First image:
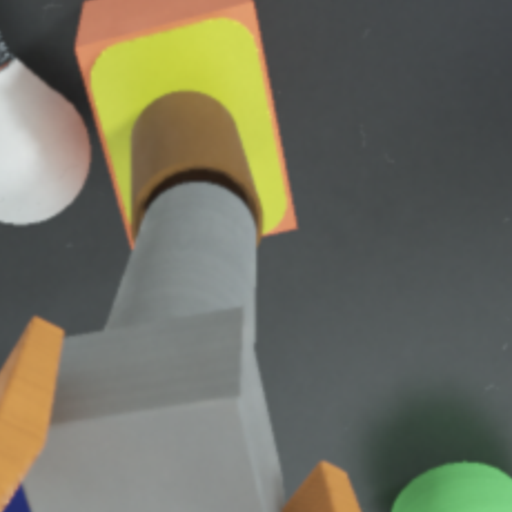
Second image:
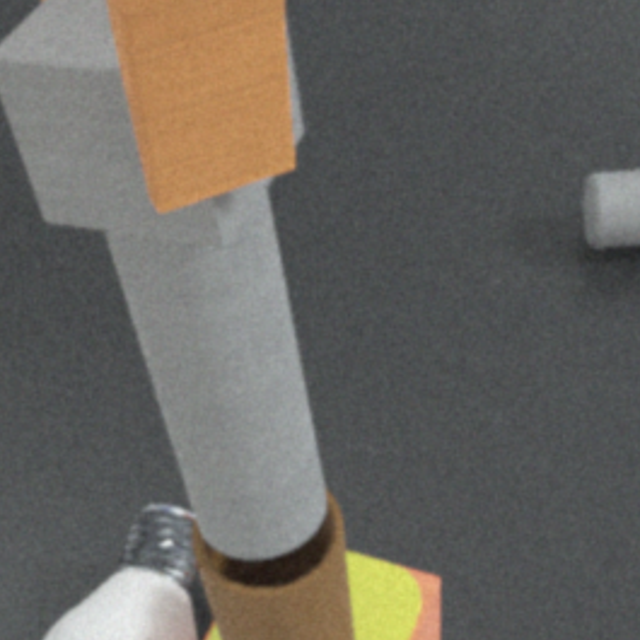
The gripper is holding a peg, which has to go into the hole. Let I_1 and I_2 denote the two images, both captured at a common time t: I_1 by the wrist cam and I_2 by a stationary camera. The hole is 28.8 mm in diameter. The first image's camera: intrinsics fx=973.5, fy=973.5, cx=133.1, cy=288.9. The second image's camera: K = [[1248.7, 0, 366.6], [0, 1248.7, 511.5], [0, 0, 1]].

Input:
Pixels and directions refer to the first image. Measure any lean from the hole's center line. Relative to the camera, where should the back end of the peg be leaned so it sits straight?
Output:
Away from the camera
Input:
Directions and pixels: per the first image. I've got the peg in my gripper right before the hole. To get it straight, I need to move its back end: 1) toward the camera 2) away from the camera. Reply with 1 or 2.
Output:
2
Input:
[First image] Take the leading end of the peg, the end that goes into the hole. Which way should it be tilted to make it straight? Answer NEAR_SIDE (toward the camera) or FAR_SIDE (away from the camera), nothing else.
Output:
NEAR_SIDE
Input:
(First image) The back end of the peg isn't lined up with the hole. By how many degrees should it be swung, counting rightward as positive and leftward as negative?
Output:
+6.4°
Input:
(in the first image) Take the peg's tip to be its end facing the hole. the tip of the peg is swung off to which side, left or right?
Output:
right
